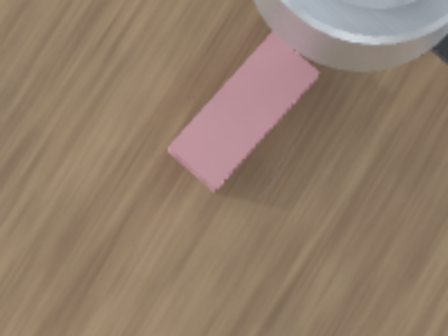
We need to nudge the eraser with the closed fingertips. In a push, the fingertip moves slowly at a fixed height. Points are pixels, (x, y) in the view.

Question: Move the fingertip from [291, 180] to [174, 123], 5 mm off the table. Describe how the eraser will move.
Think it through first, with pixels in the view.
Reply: In the view, it goes mostly left.
The center of mass is at [243, 112].
The push's line passes below the center of mass.
Pushing left, below the center of mass, turns it clockwise.
Answer: It slides, and turns clockwise by about 55° (seen from above).
